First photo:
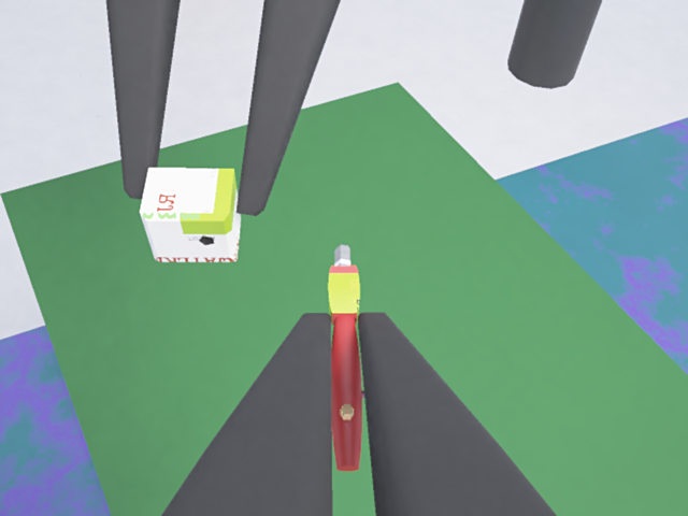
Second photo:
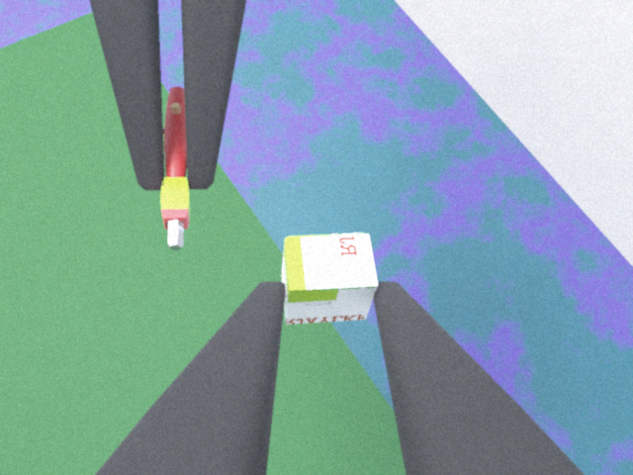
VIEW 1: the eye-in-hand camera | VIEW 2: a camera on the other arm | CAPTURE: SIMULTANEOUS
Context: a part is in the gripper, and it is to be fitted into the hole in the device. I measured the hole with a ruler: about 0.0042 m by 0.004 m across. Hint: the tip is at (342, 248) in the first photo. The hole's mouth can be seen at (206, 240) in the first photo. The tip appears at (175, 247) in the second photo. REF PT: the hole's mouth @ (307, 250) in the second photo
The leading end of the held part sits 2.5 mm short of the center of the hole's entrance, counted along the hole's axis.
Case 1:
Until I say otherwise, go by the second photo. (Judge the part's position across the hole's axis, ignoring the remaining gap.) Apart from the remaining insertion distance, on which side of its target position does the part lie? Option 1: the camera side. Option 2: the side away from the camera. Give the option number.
1

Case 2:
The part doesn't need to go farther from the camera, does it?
Yes, it does.
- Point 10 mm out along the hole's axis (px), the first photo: (202, 273)
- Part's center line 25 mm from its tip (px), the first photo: (344, 335)
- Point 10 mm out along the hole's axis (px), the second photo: (303, 219)
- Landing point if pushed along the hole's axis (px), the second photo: (175, 256)
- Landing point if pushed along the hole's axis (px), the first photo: (342, 240)
